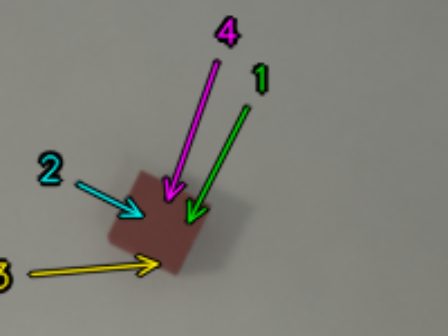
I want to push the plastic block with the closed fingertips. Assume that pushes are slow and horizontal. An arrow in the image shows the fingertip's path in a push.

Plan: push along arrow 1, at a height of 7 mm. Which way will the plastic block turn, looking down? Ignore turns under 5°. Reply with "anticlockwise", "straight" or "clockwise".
clockwise
